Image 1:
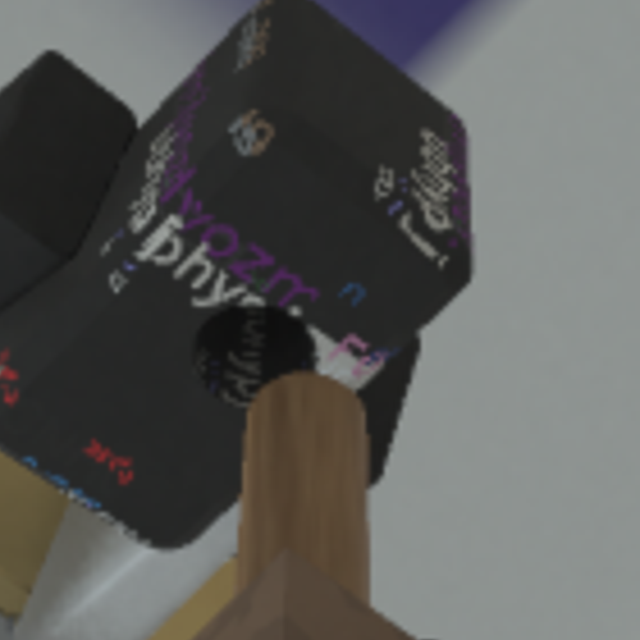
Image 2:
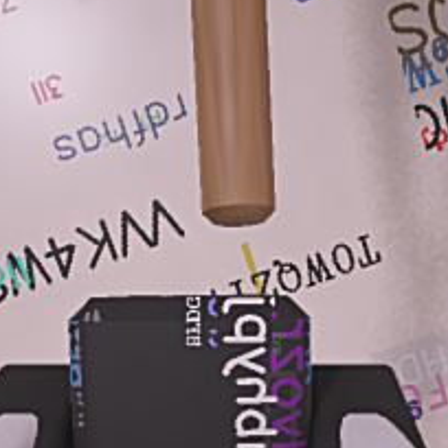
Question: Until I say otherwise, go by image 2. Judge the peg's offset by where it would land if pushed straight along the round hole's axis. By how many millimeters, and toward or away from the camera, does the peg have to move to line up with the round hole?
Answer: 3.5 mm toward the camera.

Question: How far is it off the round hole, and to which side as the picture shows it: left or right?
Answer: 2.9 mm to the right

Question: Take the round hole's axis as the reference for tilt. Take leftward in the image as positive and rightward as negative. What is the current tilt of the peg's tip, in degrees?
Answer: -2.2°

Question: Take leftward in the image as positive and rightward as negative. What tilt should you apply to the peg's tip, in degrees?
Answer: 2.2°

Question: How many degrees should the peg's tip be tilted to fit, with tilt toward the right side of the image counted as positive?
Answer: -2.2°

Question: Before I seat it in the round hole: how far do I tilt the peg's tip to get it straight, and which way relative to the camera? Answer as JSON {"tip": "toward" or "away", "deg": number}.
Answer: {"tip": "away", "deg": 5.3}

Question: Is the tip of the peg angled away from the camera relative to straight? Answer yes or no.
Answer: no

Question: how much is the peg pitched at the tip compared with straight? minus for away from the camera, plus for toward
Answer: +5.3°
